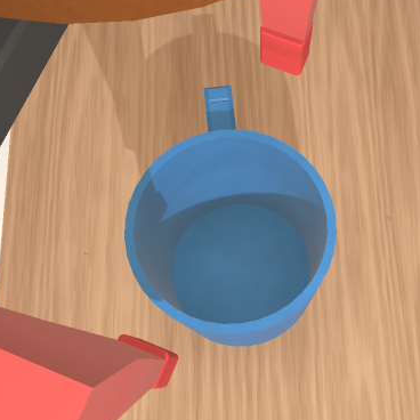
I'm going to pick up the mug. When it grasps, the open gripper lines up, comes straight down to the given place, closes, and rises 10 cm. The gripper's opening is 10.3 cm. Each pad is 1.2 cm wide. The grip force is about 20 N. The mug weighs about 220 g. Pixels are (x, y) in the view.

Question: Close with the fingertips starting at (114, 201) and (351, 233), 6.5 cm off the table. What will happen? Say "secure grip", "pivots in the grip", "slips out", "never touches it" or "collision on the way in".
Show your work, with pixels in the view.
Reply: Way in: clear.
The fingers overlap it by 2.4 cm from their tips.
Width at the pads: 7.9 cm
Once gripped, the pads press on it about 10° from head-on.
Weight: about 220 g
Center of mass: (236, 243), 0.5 cm horizontally from the middle of where it's gripped
The pads can hold that.
Answer: secure grip
